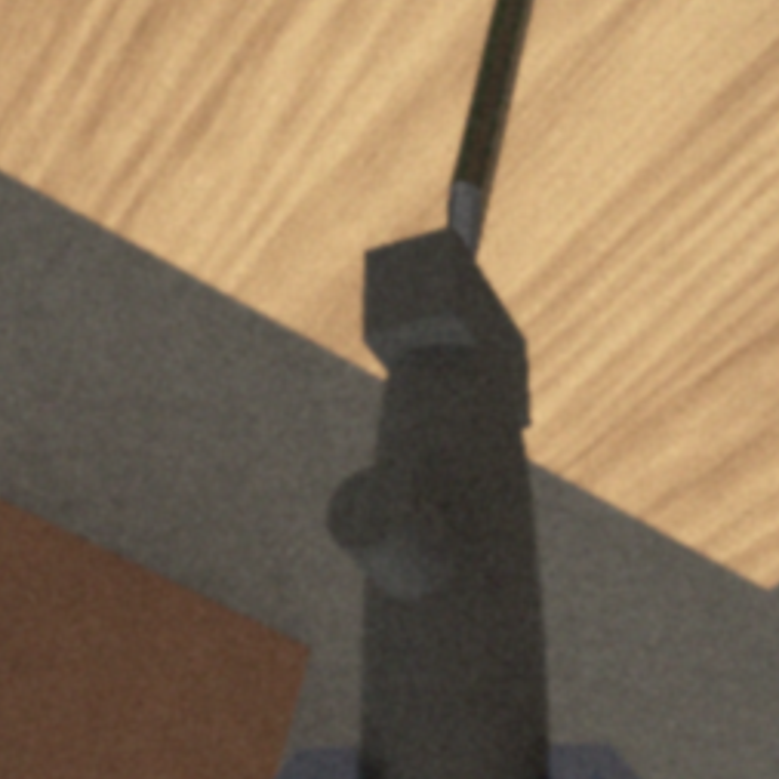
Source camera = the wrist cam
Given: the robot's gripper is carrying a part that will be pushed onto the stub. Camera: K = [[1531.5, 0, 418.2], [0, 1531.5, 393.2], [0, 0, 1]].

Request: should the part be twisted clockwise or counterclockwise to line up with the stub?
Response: clockwise

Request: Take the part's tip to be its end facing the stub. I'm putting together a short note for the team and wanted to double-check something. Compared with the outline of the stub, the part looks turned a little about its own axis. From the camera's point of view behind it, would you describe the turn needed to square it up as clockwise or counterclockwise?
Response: Clockwise

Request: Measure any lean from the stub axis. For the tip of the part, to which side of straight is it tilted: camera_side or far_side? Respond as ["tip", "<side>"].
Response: ["tip", "far_side"]

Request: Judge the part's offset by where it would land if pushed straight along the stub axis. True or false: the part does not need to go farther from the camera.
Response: False

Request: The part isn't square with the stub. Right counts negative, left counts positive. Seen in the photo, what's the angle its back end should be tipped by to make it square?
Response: 11°
